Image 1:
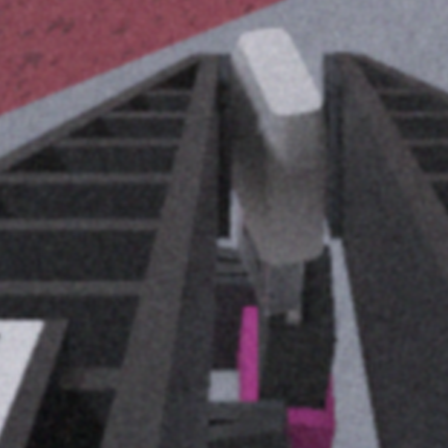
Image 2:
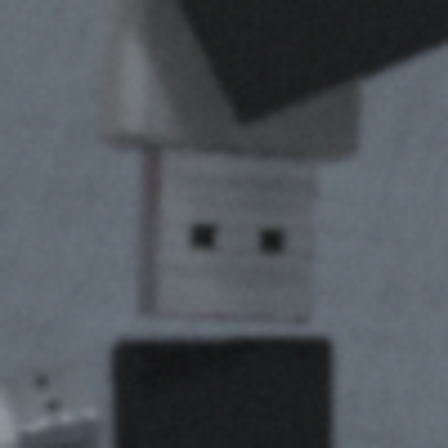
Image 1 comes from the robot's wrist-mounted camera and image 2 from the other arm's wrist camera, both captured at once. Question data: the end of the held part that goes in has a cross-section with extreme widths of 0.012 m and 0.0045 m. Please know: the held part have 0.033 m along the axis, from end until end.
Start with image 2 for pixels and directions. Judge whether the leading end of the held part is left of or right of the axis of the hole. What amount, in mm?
0 mm
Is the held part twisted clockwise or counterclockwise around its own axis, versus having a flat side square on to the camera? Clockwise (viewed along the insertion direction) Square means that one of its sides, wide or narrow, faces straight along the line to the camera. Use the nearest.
counterclockwise
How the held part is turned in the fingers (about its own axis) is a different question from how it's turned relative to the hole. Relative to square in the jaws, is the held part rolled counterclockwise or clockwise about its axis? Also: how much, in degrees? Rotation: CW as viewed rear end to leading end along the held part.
counterclockwise, 16°
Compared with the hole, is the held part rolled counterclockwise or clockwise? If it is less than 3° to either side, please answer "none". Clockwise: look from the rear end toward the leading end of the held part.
counterclockwise
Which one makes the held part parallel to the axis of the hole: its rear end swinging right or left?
left
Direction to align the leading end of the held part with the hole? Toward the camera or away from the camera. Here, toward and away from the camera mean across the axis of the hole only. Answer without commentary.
away
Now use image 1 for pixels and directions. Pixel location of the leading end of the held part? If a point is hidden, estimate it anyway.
(267, 276)
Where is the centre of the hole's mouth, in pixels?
(300, 286)
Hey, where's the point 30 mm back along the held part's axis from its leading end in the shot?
(278, 90)
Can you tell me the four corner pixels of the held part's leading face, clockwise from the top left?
(236, 244), (270, 237), (300, 310), (264, 317)
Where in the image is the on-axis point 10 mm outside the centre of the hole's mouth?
(310, 226)
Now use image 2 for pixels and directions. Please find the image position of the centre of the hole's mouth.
(219, 340)
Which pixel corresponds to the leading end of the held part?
(223, 318)
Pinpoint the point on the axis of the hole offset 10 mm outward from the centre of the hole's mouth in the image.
(217, 206)
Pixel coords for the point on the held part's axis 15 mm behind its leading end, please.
(231, 111)
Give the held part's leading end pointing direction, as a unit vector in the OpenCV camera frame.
[-0.04, 1.00, -0.02]
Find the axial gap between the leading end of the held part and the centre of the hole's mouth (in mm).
1 mm
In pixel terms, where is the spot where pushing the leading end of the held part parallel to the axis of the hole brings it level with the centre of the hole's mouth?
(223, 336)
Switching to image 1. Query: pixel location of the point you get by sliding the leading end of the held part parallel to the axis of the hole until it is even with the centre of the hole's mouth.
(266, 284)
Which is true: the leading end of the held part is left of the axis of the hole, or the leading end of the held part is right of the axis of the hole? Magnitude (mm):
left, 4 mm
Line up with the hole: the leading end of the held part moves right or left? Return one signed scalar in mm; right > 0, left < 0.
+4
